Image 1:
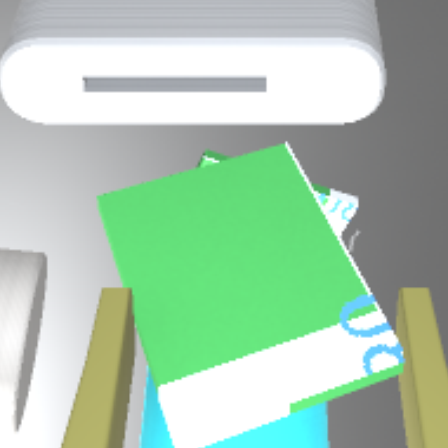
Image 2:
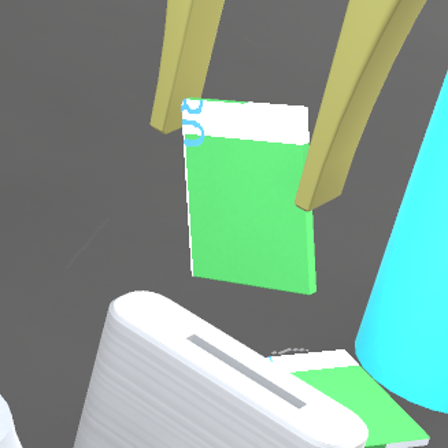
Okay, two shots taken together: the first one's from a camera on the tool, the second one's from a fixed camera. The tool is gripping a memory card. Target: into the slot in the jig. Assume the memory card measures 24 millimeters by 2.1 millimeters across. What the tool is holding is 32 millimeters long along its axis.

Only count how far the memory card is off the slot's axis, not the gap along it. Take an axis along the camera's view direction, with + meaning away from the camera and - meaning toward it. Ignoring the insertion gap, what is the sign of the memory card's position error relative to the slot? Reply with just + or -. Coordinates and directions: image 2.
+
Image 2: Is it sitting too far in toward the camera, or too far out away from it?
Too far out away from it
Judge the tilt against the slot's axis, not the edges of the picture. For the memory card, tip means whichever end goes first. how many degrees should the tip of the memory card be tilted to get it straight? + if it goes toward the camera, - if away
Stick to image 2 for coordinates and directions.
-11°
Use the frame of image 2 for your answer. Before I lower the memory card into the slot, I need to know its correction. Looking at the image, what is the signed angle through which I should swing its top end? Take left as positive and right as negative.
-18°
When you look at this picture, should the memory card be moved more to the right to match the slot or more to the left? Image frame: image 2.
right
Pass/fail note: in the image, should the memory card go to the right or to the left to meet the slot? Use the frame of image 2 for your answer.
To the right
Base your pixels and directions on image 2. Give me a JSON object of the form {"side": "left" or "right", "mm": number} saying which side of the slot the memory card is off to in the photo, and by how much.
{"side": "left", "mm": 3}
